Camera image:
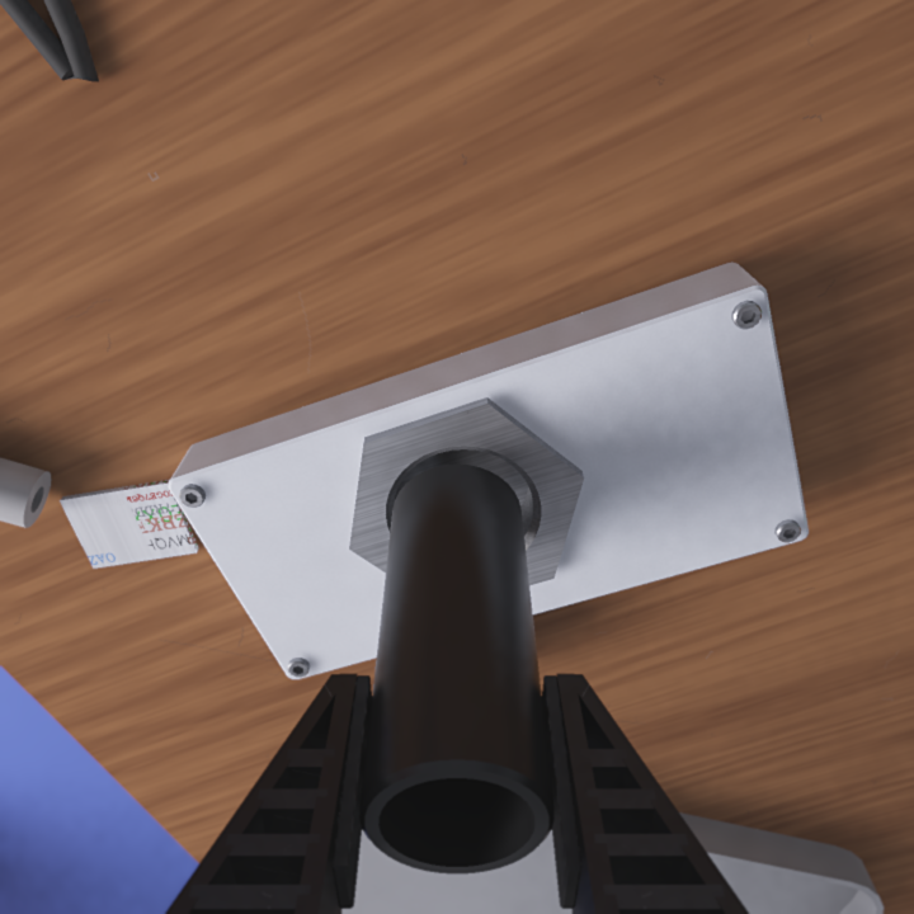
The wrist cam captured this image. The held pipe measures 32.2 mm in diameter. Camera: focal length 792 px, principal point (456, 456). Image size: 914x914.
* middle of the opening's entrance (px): (463, 514)
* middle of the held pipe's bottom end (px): (457, 517)
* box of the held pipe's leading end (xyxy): [392, 464, 521, 565]
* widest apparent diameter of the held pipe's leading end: 129 px
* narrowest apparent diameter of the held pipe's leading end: 101 px
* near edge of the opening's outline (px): (463, 453)
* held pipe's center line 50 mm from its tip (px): (457, 676)
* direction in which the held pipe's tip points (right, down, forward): [0.00, -0.56, 0.83]
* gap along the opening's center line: 2.6 mm
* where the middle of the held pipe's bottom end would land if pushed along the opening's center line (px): (457, 511)
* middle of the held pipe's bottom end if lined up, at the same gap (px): (463, 520)
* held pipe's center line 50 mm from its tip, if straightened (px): (457, 661)
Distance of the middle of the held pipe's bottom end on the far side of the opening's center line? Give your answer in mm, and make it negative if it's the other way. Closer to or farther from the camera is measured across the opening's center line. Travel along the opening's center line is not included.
-1.0
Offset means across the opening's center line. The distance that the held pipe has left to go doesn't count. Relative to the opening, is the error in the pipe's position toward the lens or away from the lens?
Toward the lens
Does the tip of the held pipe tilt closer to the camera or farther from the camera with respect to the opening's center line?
closer
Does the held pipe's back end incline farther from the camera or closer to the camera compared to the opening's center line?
farther
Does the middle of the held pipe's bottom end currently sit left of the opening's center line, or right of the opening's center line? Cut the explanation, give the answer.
left
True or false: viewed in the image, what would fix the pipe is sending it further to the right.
True
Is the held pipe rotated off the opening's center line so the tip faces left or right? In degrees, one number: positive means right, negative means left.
0
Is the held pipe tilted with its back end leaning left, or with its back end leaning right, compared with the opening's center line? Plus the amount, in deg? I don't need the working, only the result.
0°
